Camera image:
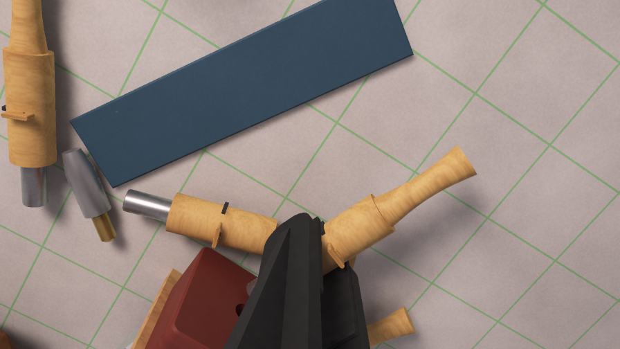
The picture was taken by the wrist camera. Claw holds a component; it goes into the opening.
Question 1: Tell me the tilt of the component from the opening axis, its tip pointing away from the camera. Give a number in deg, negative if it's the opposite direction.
-5.4
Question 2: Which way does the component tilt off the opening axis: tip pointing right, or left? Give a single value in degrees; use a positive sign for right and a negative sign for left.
-16.9
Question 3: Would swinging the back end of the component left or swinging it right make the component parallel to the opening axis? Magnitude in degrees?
Left, 16.9 degrees
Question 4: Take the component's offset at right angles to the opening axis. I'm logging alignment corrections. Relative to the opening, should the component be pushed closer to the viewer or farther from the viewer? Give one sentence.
It should be pushed closer to the viewer.
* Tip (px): x=253, y=294
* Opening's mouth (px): x=247, y=314
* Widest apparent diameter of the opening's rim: 28 px
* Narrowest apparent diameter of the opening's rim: 16 px
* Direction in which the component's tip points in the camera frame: [-0.81, 0.54, 0.21]
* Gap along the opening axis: 1.6 mm
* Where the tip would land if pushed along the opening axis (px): x=250, y=297
